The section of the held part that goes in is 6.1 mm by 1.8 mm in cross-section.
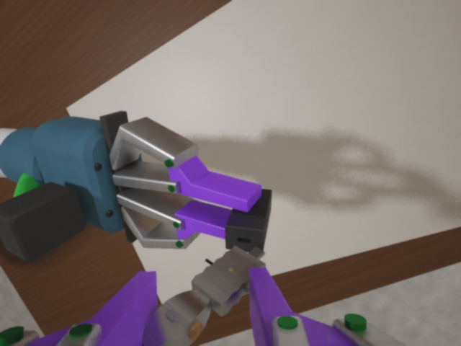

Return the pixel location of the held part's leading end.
(260, 250)

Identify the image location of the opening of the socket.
(243, 240)

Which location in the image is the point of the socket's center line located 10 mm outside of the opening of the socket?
(239, 255)

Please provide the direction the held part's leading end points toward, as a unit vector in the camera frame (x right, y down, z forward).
[0.67, -0.34, 0.66]

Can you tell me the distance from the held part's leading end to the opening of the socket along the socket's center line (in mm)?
5 mm

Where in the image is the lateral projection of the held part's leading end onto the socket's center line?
(241, 247)

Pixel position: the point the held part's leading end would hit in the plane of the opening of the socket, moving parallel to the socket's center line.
(261, 243)

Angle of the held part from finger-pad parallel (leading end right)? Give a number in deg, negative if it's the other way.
44

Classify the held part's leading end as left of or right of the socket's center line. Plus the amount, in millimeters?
Right, 8 mm

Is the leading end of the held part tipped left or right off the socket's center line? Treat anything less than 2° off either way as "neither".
Right

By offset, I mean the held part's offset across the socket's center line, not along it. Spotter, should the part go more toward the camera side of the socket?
No

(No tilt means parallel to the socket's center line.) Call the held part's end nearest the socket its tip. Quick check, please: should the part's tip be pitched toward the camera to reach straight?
No

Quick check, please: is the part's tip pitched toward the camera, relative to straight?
Yes

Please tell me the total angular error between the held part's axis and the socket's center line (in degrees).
29°

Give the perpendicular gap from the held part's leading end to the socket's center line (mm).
8 mm
